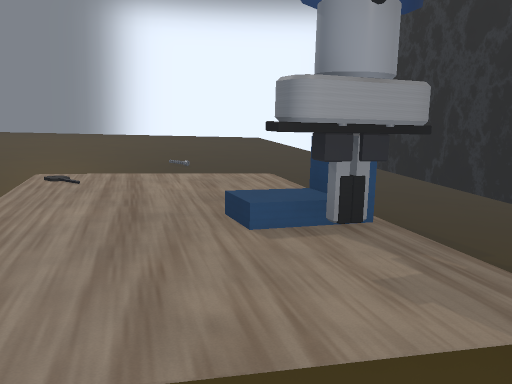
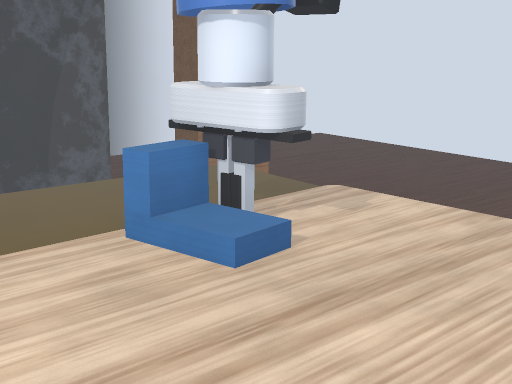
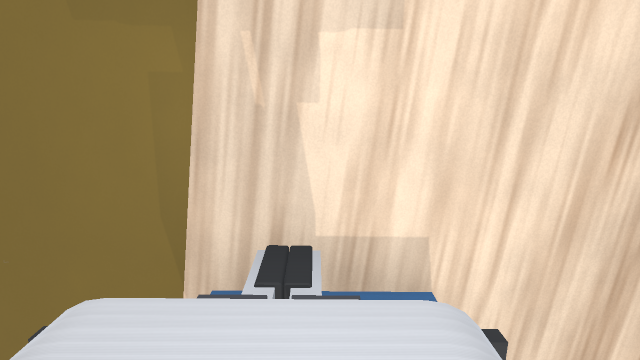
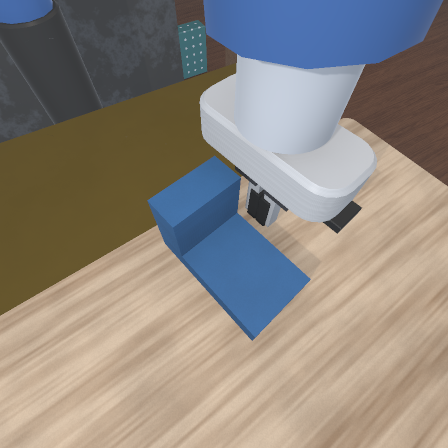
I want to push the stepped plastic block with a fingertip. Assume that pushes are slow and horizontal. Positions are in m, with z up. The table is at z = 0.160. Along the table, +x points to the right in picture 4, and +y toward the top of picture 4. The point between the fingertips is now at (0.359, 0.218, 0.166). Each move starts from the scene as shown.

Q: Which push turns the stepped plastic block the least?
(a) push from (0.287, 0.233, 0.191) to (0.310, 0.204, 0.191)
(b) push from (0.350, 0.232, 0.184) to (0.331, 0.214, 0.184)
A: (a)

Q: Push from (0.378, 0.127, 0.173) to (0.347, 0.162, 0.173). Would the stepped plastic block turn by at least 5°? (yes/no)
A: no

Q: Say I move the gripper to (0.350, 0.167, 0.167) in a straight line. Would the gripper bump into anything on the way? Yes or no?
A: Yes

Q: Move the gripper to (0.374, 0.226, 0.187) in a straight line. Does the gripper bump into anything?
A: No.

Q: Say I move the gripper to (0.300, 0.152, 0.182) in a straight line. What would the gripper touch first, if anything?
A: The stepped plastic block
